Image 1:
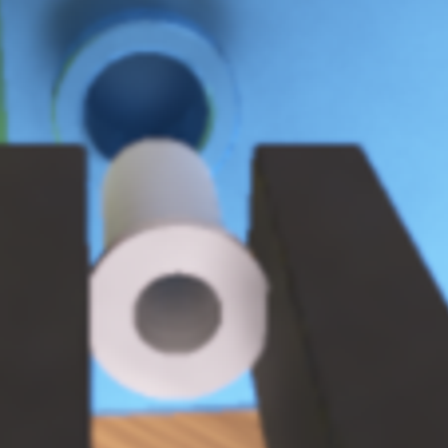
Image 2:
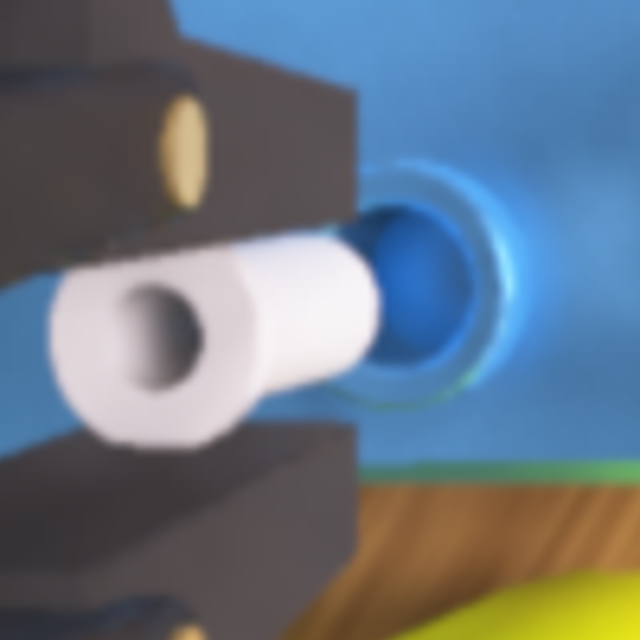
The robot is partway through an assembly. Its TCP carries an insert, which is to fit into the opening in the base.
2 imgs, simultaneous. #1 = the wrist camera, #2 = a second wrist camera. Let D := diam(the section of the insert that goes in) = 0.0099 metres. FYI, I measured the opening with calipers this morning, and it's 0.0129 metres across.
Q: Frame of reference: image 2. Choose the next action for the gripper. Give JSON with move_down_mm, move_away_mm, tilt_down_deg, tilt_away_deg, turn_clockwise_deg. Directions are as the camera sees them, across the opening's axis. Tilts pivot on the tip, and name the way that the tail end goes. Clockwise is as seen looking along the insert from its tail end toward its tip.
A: {"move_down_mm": -0.2, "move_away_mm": 1.0, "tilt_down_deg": 0, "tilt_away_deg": 0, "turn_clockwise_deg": 0}
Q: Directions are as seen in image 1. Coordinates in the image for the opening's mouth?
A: (146, 114)
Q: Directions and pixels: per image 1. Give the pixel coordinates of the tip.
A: (157, 193)
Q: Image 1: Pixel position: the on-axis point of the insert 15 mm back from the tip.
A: (167, 257)
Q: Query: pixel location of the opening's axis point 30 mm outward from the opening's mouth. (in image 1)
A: (163, 216)
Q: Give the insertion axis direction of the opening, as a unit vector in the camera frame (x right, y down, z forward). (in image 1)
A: [0.00, -0.32, 0.95]
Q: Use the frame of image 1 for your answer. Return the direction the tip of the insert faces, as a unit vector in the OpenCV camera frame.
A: [0.00, -0.32, 0.95]
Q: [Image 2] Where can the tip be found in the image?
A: (308, 306)
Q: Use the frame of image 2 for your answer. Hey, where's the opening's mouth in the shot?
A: (391, 287)
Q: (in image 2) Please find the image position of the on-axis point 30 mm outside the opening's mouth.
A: (247, 316)
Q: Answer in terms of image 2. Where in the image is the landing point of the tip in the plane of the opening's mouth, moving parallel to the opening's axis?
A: (404, 287)
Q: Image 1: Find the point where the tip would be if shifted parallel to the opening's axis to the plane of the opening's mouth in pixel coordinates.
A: (146, 124)
